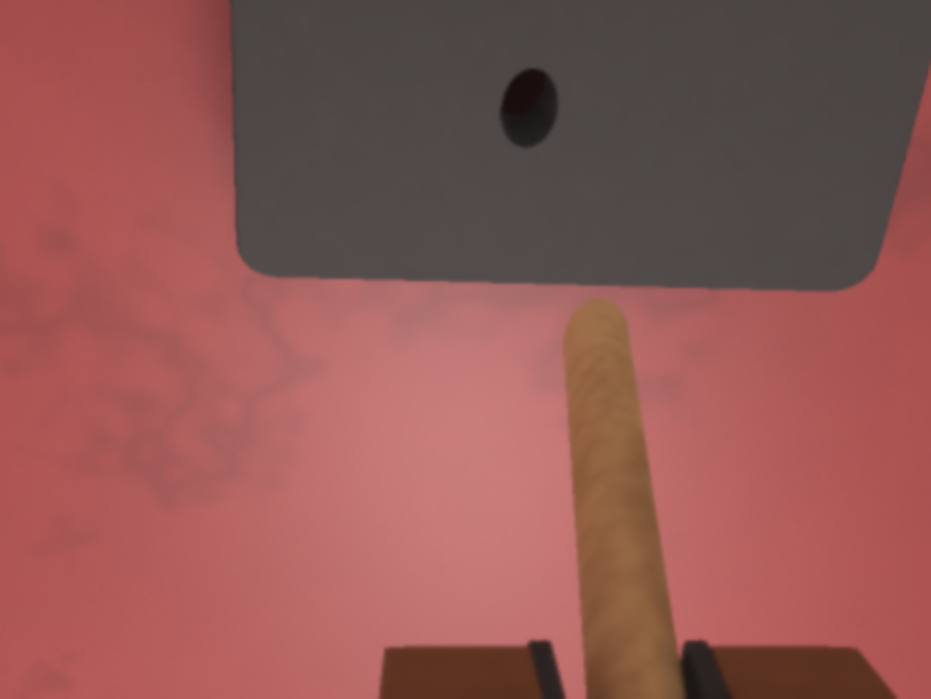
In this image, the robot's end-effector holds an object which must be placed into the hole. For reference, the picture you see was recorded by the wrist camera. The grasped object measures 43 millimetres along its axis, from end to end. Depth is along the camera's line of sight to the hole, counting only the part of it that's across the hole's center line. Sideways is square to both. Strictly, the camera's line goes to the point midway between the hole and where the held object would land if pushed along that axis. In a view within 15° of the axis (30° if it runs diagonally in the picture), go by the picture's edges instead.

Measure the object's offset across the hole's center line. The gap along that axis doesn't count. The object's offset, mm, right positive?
-1 mm
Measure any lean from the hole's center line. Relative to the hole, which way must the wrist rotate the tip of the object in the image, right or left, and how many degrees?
Left, 7.3 degrees
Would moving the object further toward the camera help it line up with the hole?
Yes
